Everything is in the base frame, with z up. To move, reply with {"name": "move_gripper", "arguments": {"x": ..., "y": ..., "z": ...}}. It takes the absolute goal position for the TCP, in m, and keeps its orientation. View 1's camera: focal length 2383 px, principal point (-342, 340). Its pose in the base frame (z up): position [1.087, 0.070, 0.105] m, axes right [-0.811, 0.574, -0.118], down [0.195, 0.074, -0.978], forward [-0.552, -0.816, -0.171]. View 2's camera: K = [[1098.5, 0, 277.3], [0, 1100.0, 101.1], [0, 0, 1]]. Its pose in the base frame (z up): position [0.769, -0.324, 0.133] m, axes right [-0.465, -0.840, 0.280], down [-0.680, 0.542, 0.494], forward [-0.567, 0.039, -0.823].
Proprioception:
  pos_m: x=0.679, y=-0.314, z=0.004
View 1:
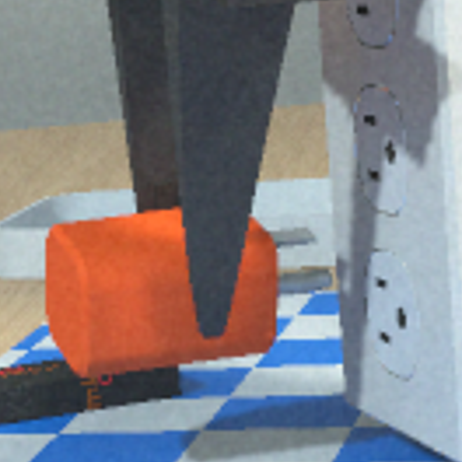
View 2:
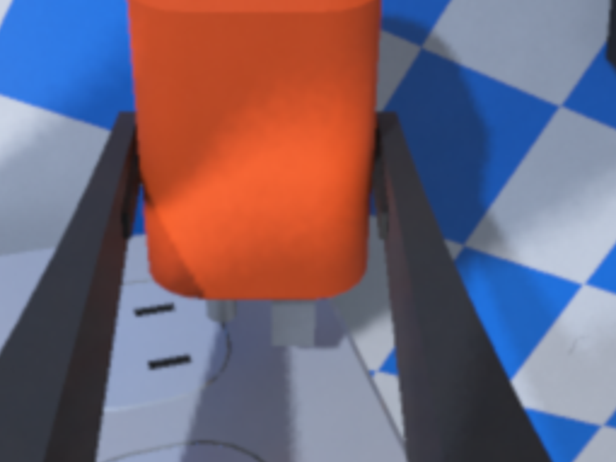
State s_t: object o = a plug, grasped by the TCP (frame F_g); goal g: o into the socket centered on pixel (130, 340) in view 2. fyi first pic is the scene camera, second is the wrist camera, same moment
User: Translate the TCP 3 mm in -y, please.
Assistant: {"name": "move_gripper", "arguments": {"x": 0.679, "y": -0.317, "z": 0.004}}
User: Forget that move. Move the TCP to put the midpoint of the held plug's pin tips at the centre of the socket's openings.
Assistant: {"name": "move_gripper", "arguments": {"x": 0.681, "y": -0.293, "z": -0.005}}
